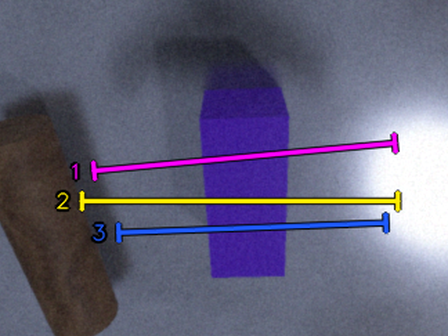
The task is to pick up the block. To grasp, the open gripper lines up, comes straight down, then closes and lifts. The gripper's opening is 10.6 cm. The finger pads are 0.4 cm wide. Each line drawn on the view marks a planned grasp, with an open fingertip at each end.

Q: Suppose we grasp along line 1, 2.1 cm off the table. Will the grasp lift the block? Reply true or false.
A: true
